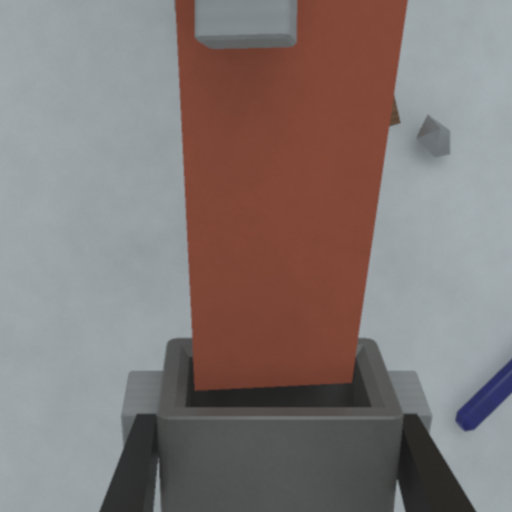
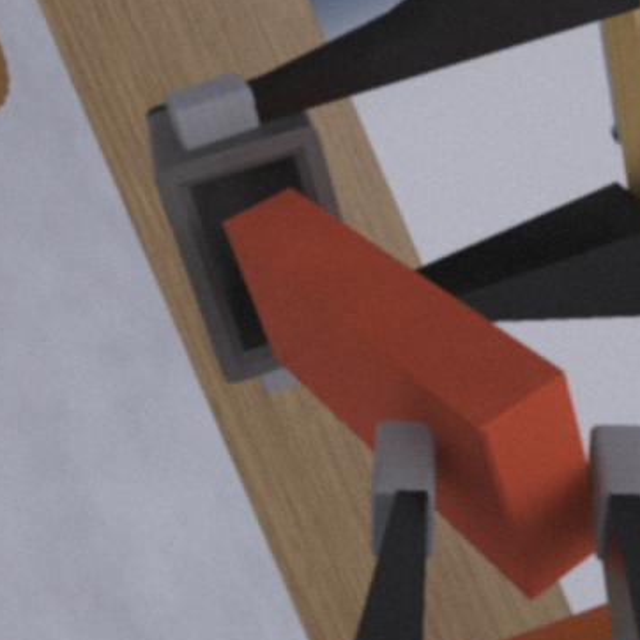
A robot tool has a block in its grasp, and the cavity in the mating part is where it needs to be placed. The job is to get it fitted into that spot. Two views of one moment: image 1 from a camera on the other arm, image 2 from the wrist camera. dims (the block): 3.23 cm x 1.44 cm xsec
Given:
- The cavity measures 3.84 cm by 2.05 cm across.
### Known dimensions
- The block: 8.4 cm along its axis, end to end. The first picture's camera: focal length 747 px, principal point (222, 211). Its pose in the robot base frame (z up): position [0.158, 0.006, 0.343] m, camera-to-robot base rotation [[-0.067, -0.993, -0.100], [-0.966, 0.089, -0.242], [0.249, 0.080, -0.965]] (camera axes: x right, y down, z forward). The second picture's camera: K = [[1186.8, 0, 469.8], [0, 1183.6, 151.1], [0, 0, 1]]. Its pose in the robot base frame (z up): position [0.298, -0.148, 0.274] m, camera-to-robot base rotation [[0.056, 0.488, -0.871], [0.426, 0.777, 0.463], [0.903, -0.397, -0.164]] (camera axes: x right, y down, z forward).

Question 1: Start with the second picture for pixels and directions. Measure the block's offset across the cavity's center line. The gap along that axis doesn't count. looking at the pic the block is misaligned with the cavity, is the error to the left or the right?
to the right
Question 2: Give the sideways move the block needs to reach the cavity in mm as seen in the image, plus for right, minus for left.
-1 mm
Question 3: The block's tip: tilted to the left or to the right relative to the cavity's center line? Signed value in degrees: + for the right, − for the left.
-18
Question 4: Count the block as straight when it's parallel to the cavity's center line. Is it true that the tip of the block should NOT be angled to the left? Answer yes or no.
yes
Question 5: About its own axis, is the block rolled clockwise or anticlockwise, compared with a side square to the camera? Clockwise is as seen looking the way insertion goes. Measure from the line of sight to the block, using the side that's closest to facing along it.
clockwise
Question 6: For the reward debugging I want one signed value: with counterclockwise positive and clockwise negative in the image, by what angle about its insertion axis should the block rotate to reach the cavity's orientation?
-3°
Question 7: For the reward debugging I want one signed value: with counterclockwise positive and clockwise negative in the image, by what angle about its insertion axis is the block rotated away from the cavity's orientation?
3°
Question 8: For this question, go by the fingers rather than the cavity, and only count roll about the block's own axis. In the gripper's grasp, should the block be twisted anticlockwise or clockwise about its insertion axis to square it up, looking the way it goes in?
Clockwise
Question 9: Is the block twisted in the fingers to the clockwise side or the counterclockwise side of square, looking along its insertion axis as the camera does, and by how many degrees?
the counterclockwise side, 18 degrees
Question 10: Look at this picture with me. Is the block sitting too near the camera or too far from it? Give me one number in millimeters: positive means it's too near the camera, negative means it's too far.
-1 mm
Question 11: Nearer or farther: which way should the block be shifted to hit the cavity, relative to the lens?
Nearer
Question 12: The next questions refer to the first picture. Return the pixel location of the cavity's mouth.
(275, 373)
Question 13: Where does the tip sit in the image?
(269, 361)
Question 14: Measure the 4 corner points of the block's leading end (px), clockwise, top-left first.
(196, 342), (336, 335), (347, 382), (198, 389)
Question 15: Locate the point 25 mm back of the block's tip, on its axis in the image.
(273, 275)
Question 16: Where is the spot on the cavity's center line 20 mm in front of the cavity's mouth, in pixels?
(278, 290)
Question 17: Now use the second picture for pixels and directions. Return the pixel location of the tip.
(281, 273)
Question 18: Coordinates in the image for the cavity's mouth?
(270, 260)
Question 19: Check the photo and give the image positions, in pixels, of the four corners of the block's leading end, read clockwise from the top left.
(225, 222), (286, 190), (333, 320), (276, 353)
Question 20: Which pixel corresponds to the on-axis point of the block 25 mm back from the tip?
(343, 324)
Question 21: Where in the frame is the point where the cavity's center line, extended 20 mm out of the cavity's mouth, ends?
(285, 310)
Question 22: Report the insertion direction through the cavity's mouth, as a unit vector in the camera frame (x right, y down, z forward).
[-0.29, -0.37, 0.88]
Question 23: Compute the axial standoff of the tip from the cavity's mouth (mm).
4
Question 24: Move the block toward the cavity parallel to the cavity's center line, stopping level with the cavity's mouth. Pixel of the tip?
(278, 264)
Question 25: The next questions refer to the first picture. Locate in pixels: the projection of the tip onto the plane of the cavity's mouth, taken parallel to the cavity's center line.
(269, 377)
